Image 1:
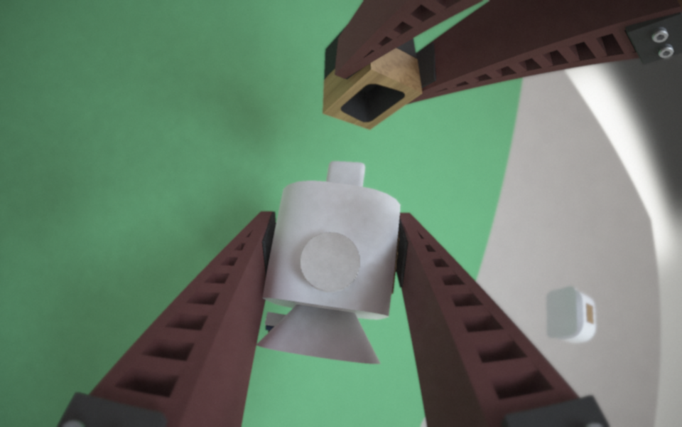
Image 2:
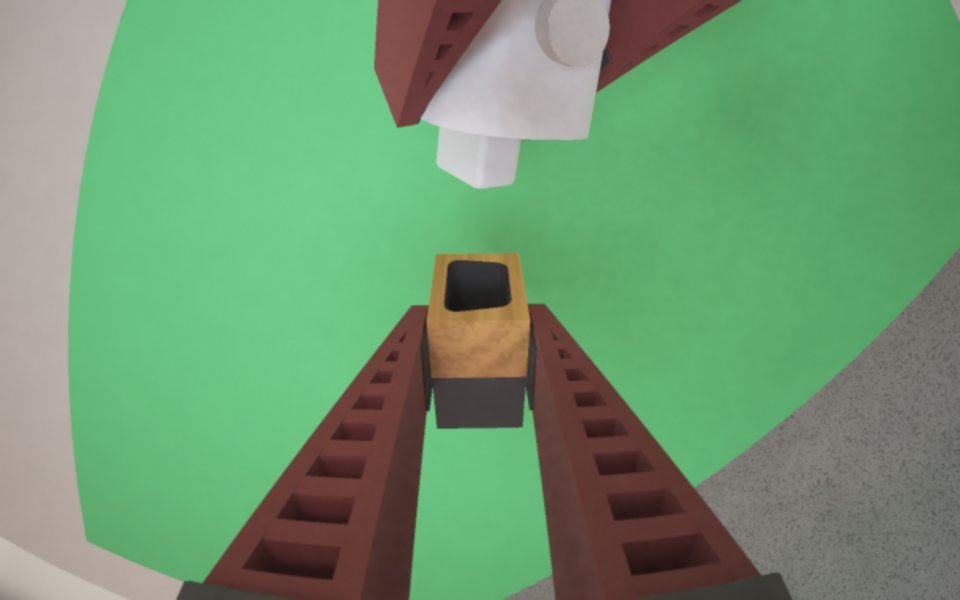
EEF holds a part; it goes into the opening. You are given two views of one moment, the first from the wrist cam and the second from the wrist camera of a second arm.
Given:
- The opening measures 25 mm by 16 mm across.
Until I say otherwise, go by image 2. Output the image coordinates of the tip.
(475,175)
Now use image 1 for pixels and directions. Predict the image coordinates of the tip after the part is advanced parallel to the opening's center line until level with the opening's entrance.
(346,123)
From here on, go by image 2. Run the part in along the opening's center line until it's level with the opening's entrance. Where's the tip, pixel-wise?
(476,252)
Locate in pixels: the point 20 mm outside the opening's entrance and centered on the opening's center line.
(476,208)
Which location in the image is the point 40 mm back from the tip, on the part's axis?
(494,20)
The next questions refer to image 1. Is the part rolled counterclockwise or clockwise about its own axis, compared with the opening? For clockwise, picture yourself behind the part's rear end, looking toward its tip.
counterclockwise
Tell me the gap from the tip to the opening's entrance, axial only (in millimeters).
22.5 mm
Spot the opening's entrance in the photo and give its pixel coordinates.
(370,103)
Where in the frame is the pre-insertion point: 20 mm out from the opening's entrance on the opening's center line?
(372,150)
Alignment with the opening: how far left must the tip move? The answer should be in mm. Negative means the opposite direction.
-9.7
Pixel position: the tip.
(346,173)
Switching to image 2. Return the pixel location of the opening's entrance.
(477,283)
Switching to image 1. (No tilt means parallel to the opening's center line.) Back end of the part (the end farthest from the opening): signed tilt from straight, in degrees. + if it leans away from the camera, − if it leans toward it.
-2°
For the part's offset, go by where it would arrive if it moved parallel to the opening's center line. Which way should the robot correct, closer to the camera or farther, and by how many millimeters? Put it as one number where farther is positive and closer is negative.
-13.8 mm
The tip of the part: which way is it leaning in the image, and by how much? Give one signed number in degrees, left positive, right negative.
-8°
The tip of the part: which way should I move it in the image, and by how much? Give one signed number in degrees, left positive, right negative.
8°
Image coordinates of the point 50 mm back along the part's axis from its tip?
(326,305)
